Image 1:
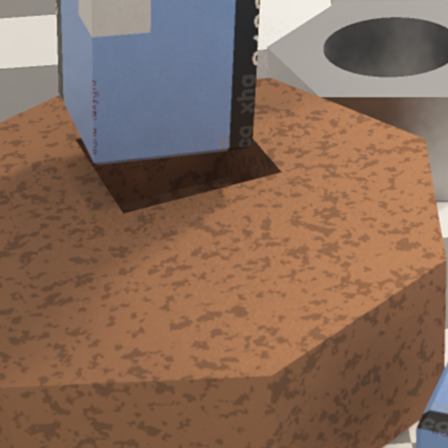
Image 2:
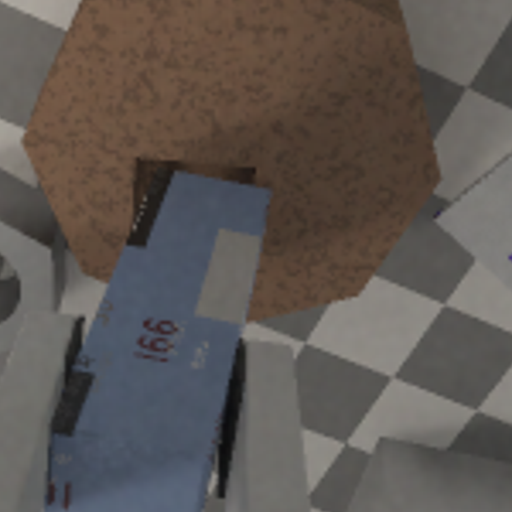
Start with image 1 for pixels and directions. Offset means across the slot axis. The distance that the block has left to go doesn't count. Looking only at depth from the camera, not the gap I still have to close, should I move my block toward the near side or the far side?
Toward the far side.
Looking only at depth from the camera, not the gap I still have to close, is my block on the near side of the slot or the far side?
It's on the near side.
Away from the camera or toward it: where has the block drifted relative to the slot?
Toward it
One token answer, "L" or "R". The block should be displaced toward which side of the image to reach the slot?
R
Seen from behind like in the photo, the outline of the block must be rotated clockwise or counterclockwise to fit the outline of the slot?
counterclockwise
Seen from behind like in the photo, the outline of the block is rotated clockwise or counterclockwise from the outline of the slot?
clockwise
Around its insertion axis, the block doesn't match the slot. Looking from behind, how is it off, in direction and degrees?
Clockwise by 3°
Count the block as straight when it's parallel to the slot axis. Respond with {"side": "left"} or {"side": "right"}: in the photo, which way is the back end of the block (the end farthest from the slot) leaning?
{"side": "right"}
